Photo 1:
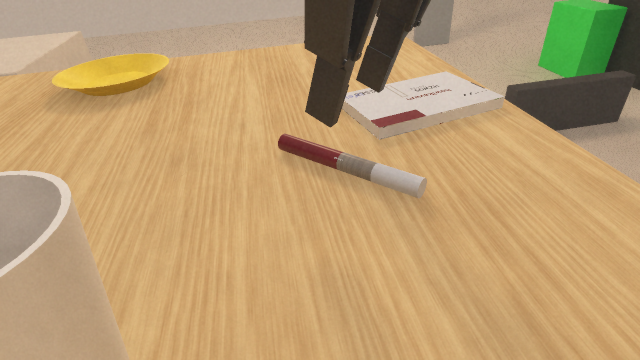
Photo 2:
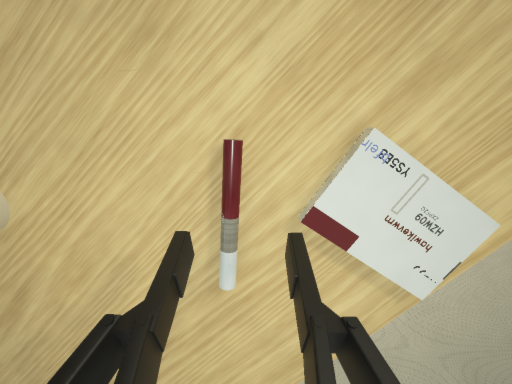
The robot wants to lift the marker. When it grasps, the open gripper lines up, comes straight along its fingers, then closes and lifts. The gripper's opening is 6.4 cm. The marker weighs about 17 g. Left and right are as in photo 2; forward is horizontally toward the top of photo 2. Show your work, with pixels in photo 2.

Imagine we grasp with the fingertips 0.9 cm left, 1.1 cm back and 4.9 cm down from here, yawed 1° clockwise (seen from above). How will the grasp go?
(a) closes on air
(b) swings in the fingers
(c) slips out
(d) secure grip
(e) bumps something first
Open fingertips: (197, 226) and (269, 228)
Their height above the table: 1.1 cm
Way in: clear.
The fingers overlap it by 1.0 cm from their tips.
Width at the pads: 1.5 cm
Once gripped, the pads press on it head-on.
Weight: about 17 g
Center of mass: (230, 219)
The pads can hold that.
Answer: d
